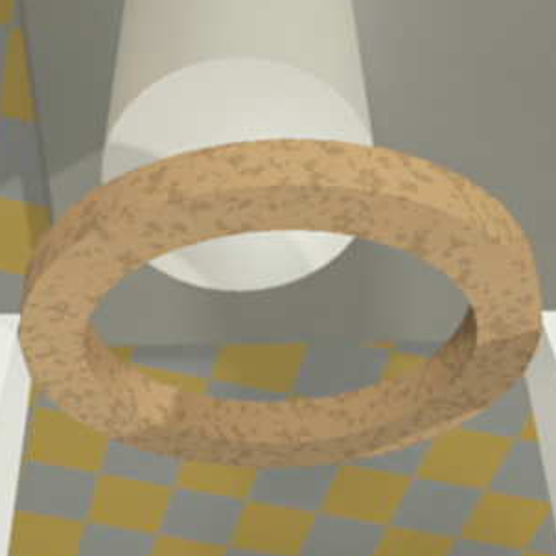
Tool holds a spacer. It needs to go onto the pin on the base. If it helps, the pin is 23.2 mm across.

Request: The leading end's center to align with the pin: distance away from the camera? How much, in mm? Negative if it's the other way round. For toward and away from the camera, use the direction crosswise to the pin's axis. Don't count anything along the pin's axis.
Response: -1.5
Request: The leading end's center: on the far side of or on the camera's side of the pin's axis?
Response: Far side
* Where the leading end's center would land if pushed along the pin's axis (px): (273, 196)
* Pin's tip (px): (238, 182)
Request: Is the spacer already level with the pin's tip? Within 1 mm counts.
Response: No
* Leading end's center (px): (277, 306)
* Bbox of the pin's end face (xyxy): [101, 58, 375, 289]
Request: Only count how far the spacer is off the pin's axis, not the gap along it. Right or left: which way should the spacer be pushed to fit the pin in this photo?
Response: It should be pushed to the left.
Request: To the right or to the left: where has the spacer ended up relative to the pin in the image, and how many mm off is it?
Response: To the right, 2.9 mm
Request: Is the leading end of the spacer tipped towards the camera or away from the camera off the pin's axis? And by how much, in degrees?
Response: 16.7 degrees towards
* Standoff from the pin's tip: 14.9 mm
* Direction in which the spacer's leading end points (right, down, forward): [0.00, -0.86, 0.50]
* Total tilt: 16.7 degrees
